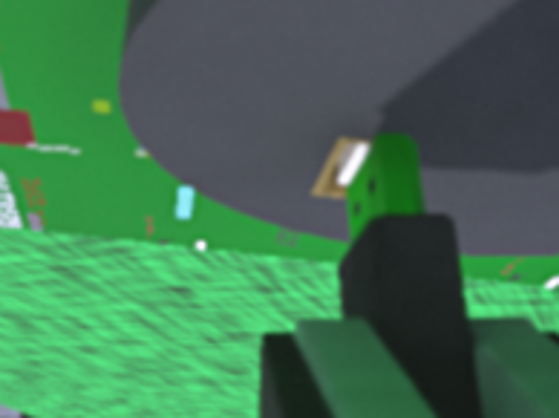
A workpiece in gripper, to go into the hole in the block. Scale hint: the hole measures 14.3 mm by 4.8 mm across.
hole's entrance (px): (354, 171)
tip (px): (381, 159)
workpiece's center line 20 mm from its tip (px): (404, 347)
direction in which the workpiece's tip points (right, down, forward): [0.00, -0.93, 0.36]
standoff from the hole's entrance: 2.7 mm
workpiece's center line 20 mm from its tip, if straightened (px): (377, 345)
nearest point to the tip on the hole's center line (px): (353, 192)
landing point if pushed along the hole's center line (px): (381, 136)
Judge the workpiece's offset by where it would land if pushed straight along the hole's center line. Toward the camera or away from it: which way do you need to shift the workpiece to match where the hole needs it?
Away
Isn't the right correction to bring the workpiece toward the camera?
No
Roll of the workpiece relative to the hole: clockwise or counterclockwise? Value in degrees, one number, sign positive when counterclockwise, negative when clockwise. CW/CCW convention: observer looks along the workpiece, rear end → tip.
0
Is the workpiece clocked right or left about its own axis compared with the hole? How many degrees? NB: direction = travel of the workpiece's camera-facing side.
0 degrees
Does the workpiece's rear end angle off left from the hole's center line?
no
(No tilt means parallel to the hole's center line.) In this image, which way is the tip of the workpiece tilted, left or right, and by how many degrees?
Left, 7 degrees
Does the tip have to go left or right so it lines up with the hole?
left
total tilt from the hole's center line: 7 degrees
